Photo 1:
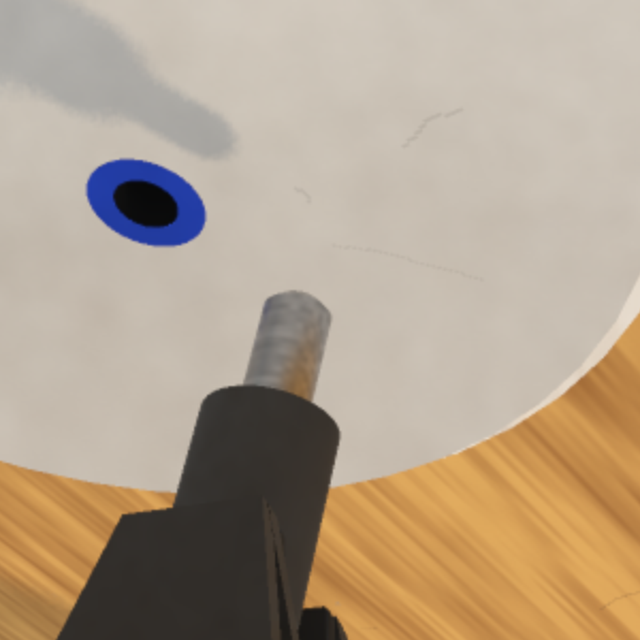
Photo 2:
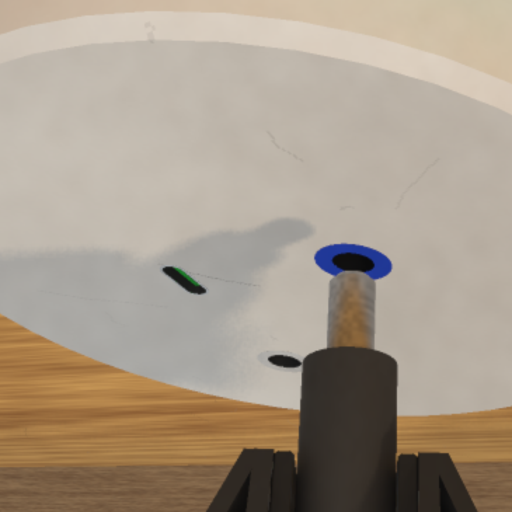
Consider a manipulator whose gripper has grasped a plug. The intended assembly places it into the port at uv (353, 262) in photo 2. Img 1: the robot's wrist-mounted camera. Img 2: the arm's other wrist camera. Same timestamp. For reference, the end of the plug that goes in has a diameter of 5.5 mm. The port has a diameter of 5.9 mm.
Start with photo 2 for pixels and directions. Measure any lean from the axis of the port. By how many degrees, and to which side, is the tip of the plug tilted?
6° to the left
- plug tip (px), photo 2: (352, 277)
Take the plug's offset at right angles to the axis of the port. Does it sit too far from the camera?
No.
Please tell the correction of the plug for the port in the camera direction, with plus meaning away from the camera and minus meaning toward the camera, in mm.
+16.2 mm
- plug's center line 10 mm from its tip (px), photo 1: (272, 412)
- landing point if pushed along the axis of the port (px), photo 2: (363, 203)
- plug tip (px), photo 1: (299, 304)
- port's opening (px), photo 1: (145, 203)
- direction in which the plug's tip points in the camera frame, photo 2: [0.02, -0.90, 0.43]
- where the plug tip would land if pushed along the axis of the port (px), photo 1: (327, 211)
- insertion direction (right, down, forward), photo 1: [0.24, -0.76, 0.61]
